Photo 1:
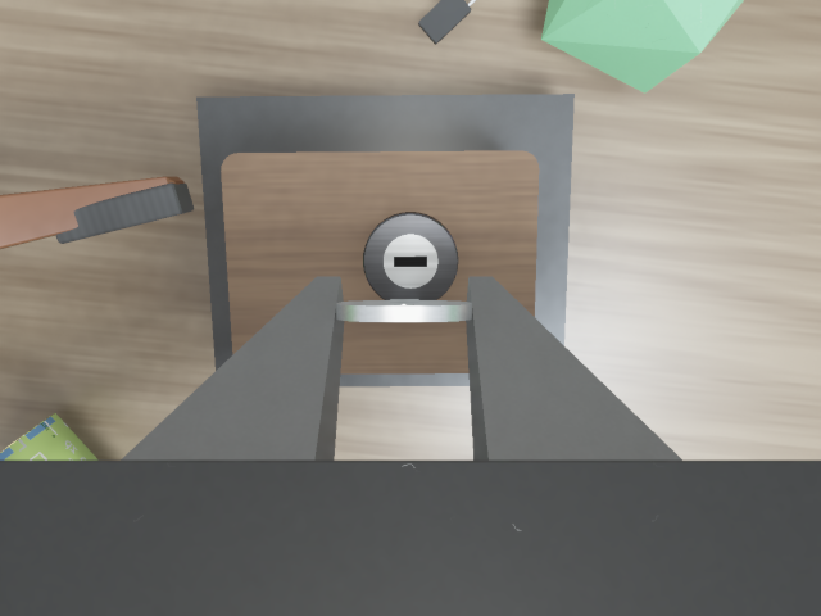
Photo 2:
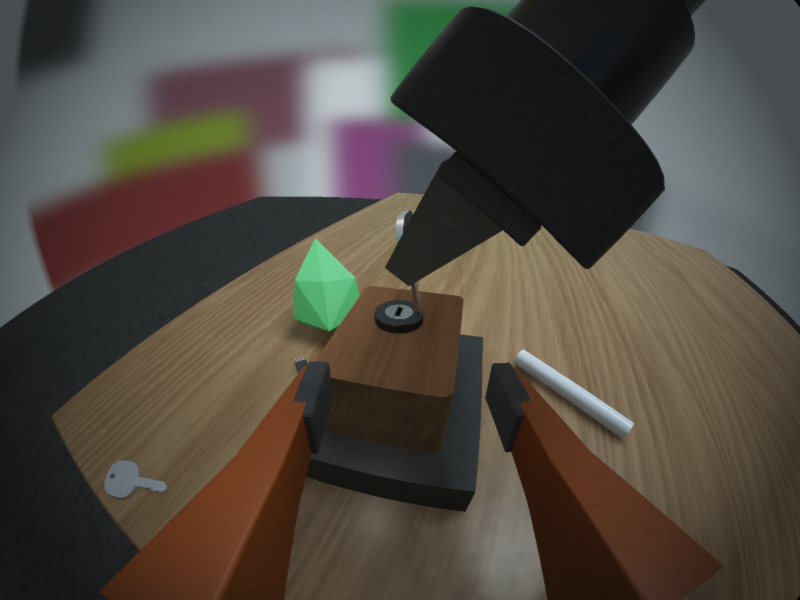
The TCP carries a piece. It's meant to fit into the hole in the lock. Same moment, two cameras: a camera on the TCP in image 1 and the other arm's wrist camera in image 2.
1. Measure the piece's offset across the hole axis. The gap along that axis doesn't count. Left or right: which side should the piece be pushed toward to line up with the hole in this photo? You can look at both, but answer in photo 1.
right

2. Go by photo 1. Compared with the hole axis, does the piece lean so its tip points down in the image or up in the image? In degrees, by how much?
10 deg down

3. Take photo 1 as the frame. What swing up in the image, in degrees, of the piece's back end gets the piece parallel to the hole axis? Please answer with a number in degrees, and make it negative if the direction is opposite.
-10

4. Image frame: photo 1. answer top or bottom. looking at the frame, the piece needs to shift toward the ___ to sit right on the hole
top

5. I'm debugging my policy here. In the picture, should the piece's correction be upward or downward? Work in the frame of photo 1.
Upward

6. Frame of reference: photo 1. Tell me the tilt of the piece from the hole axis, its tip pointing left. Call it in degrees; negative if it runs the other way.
0
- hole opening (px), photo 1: (410, 261)
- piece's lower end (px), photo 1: (406, 302)
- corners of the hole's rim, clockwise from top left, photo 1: (393, 256), (427, 256), (427, 266), (393, 266)
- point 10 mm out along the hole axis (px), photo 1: (410, 268)
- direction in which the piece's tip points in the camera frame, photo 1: [0.00, -0.03, 1.00]
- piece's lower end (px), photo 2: (419, 313)
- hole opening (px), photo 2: (398, 311)
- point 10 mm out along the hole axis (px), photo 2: (399, 293)
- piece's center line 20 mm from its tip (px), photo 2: (413, 274)
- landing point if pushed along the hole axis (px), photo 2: (419, 315)
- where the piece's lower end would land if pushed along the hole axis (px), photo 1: (406, 301)
